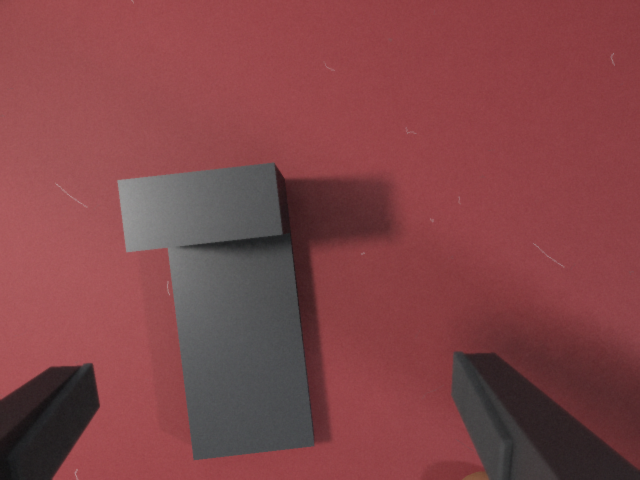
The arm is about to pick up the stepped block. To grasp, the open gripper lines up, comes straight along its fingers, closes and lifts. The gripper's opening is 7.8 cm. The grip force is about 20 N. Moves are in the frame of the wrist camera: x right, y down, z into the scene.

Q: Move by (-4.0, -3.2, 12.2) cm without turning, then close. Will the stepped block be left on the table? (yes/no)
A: no
